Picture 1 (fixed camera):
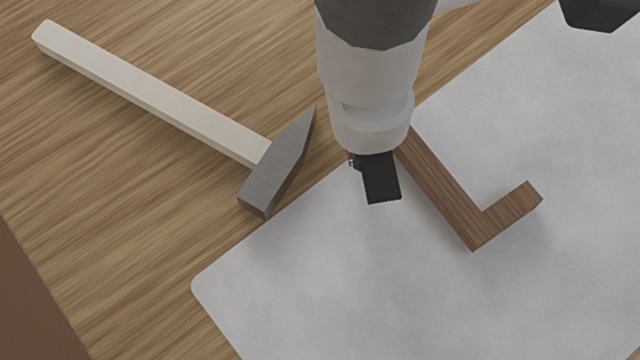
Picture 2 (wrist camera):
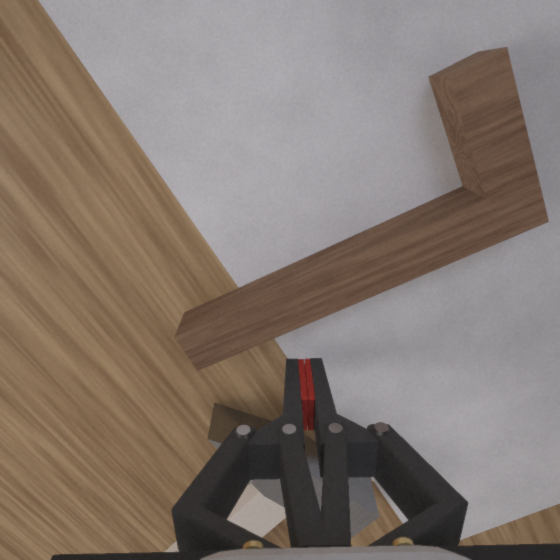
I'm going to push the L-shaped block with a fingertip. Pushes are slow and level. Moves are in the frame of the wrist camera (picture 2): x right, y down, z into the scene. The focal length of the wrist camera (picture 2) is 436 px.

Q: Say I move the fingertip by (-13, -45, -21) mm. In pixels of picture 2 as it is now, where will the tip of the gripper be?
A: (272, 267)

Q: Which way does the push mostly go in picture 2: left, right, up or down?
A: up

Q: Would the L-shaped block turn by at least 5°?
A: Yes
